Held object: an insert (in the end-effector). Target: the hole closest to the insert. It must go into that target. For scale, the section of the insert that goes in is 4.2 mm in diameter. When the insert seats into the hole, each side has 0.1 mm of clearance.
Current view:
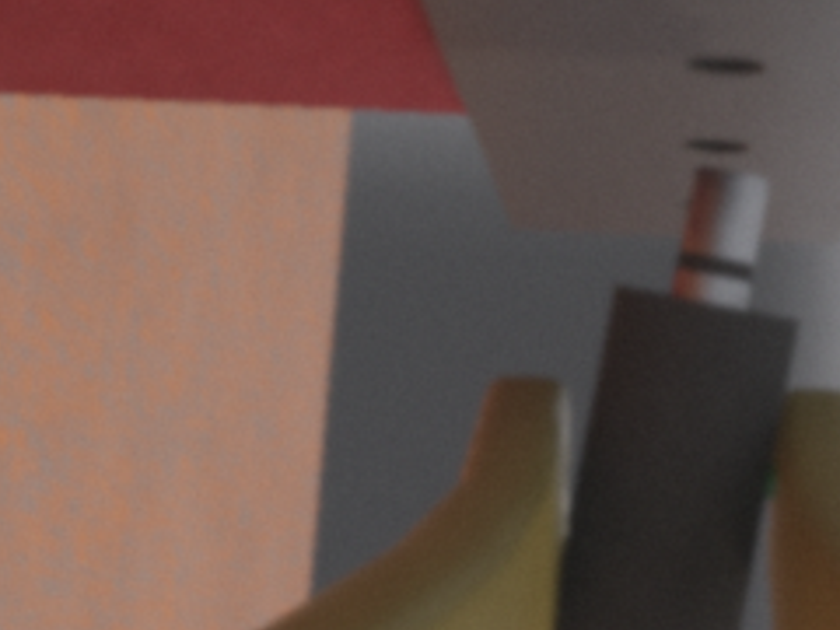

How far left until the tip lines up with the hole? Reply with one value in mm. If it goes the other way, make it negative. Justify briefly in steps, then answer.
Tip at (732, 173), hole at (724, 66)
Gap along the axis ≈ 6.4 mm
Pushed straight in, it lands at (737, 61)
Its miss has a component of 12.2 px right
Scale that way ≈ 17.5 px/mm
Offset = 12.2 / 17.5 = 0.7 mm
Answer: +0.7
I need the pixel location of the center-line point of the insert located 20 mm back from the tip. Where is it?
(663, 528)
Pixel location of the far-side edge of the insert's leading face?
(733, 175)
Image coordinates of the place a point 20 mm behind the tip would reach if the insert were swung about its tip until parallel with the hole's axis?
(718, 535)
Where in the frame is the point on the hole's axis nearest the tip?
(720, 177)
